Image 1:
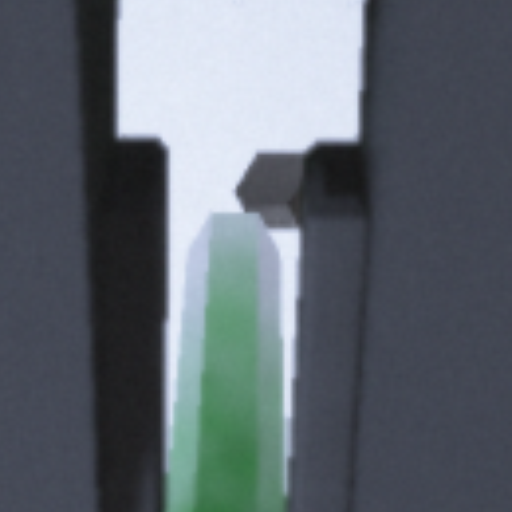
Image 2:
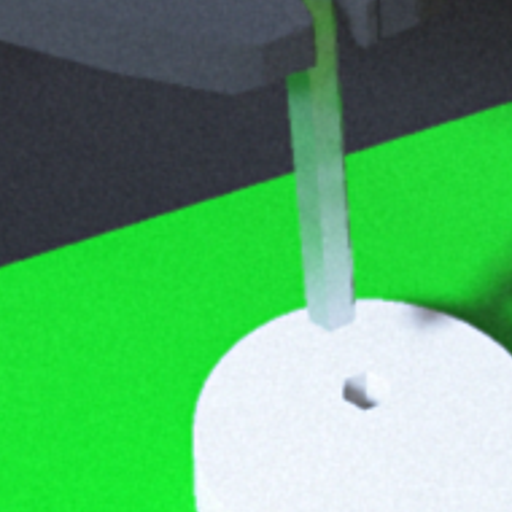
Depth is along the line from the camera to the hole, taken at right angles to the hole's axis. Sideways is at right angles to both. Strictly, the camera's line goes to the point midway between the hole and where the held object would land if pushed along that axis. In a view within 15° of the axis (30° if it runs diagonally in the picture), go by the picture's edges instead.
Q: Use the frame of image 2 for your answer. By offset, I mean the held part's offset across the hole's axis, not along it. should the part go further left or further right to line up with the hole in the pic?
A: further right
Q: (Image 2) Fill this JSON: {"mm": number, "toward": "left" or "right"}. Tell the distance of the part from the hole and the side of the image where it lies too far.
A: {"mm": 2.9, "toward": "left"}
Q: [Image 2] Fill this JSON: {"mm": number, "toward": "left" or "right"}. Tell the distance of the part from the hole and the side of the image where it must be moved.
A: {"mm": 2.9, "toward": "right"}
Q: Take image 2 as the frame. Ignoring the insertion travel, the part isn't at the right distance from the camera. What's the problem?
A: It's too close to the camera.
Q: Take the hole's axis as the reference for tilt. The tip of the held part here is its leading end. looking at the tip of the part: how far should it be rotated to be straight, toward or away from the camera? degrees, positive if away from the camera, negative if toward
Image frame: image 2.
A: -6°
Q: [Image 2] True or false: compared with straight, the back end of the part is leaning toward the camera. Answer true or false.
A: true
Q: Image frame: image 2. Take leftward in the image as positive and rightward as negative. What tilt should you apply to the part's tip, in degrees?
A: 4°
